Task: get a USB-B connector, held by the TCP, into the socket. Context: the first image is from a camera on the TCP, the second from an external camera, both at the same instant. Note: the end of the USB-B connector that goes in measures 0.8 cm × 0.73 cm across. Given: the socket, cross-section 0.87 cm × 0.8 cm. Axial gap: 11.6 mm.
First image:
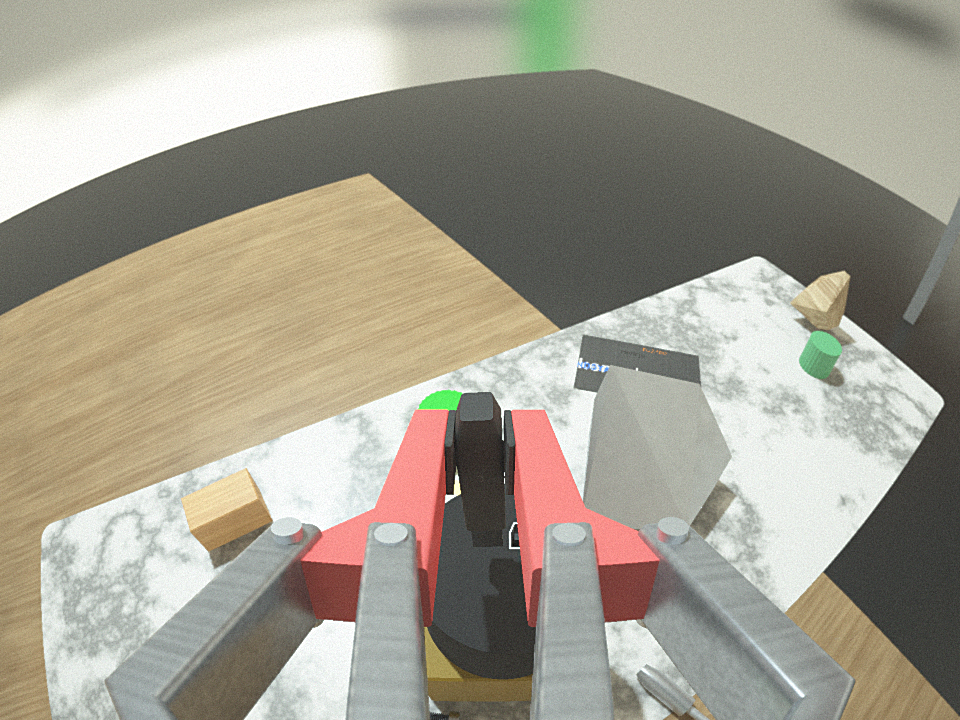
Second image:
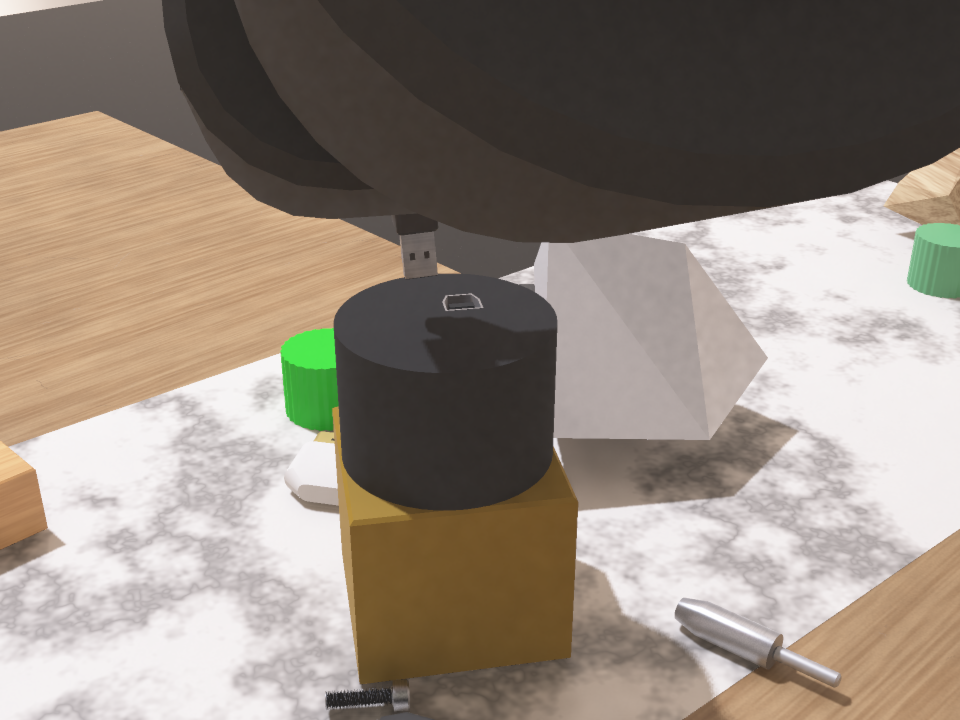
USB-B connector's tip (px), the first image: (488, 536)
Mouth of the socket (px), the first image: (525, 535)
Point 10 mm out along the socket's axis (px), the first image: (527, 519)
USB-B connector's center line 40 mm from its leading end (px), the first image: (479, 435)
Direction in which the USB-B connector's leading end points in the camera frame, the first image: [0.06, 0.80, 0.60]
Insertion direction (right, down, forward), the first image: [0.00, 0.73, 0.68]
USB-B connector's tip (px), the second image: (419, 273)
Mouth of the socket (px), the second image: (461, 302)
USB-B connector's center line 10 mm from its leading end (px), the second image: (415, 234)
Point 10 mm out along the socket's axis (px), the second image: (461, 266)
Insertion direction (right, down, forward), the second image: [0.00, 0.88, 0.48]
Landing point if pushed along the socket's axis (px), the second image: (420, 315)
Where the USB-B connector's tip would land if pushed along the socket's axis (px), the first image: (487, 553)
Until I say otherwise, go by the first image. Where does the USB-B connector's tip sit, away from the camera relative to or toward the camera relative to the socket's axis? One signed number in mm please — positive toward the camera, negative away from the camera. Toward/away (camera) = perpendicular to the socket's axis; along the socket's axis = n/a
7.3
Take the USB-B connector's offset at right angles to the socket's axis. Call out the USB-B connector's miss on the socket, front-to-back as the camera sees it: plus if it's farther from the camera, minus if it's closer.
-7.3 mm
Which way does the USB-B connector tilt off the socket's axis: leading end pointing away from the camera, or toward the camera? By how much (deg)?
Toward, 6°
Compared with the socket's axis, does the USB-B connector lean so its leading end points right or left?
Right
